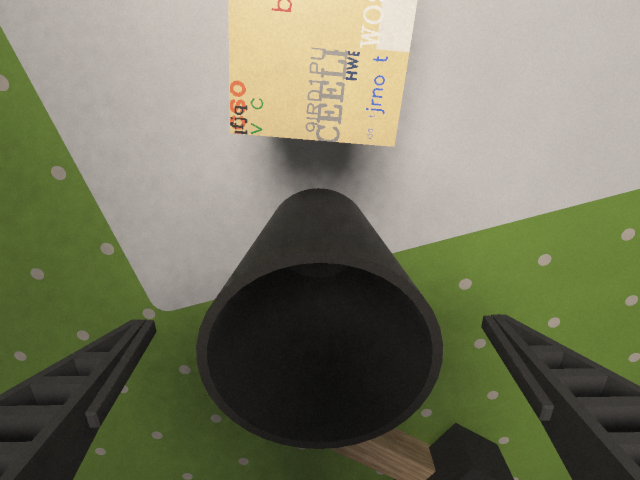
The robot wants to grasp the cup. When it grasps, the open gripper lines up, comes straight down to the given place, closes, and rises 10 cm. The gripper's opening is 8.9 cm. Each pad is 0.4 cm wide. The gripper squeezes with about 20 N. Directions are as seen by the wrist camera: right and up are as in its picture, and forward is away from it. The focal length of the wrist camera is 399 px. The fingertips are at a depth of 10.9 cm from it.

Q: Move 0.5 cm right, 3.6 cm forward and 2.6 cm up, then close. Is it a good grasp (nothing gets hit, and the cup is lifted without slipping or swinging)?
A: No

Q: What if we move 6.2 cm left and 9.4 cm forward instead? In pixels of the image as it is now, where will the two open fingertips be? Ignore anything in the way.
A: (110, 285) and (285, 283)

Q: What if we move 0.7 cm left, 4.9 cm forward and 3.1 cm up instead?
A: (190, 221) and (415, 218)

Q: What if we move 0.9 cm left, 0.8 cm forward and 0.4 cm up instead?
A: (137, 305) and (440, 301)

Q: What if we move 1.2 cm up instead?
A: (156, 282) and (481, 277)
